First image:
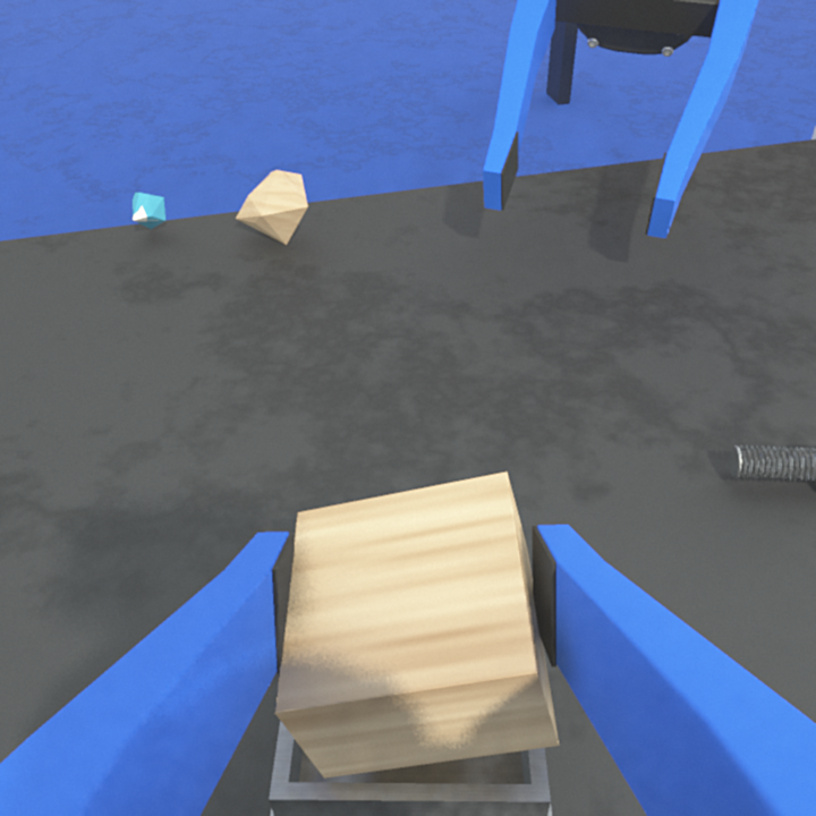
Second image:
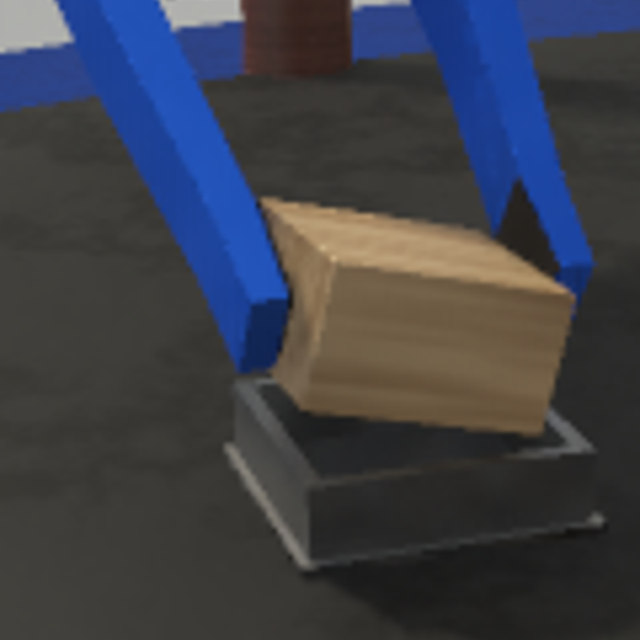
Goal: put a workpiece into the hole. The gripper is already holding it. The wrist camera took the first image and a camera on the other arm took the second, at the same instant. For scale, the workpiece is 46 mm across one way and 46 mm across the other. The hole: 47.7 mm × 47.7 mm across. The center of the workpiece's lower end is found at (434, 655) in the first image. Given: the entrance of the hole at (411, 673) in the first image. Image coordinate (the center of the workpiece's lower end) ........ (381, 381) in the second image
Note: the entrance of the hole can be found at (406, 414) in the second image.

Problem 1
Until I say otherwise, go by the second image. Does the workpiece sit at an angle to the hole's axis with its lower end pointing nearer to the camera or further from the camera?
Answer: Nearer
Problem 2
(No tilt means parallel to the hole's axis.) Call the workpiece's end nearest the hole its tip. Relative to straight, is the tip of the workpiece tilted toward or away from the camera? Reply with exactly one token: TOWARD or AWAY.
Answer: TOWARD
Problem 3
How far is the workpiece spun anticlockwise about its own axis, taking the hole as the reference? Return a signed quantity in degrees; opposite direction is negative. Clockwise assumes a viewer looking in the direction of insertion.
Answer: 2
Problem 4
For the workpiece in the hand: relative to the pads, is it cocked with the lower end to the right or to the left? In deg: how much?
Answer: 14° left
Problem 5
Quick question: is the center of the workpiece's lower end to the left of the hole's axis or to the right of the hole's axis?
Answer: Left
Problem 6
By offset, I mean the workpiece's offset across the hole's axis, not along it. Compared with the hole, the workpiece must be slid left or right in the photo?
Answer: Right
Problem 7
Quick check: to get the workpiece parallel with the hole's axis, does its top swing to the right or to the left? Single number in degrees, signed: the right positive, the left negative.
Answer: -13
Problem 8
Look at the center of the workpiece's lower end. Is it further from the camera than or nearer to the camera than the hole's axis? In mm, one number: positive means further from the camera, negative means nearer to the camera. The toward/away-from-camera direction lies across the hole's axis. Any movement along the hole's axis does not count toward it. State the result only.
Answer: -1.6
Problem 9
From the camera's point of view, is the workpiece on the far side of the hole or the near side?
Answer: The near side
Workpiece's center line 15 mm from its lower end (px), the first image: (416, 615)
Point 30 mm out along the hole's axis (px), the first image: (408, 589)
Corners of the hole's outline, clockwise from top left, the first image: (313, 583), (512, 584), (531, 784), (288, 782)
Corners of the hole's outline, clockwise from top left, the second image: (253, 386), (479, 359), (572, 445), (320, 479)
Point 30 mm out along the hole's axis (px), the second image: (406, 262)
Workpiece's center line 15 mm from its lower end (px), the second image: (398, 305)
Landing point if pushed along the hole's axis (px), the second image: (381, 417)
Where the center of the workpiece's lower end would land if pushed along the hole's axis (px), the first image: (434, 673)
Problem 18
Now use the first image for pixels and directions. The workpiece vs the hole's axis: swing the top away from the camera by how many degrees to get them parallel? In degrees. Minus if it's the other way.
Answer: 1
